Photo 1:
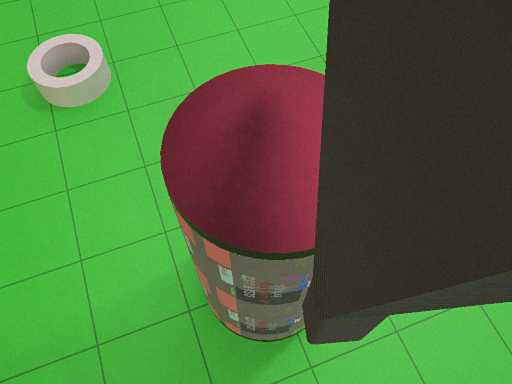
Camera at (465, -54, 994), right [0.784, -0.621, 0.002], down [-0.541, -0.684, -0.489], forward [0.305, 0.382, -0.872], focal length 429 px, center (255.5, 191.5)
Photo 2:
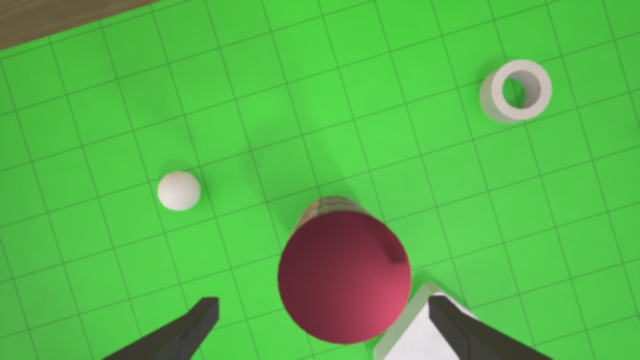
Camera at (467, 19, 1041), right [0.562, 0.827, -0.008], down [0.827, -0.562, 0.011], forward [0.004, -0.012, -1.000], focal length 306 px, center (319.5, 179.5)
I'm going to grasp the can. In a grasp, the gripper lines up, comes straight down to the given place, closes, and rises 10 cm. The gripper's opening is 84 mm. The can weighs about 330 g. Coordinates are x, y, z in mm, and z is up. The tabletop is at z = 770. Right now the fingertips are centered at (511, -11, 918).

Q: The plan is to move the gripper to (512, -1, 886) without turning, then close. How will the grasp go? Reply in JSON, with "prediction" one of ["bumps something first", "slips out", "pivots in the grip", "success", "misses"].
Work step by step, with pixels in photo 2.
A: Open fingertips: (258, 271) and (423, 270)
Their height above the table: 116 mm
Way in: clear.
The fingers overlap it by 6 mm from their tips.
Width at the pads: 65 mm
Once gripped, the pads press on it head-on.
Weight: about 330 g
Center of mass: (337, 248), 2 mm horizontally from the middle of where it's gripped
The pads can hold that.
Answer: {"prediction": "success"}
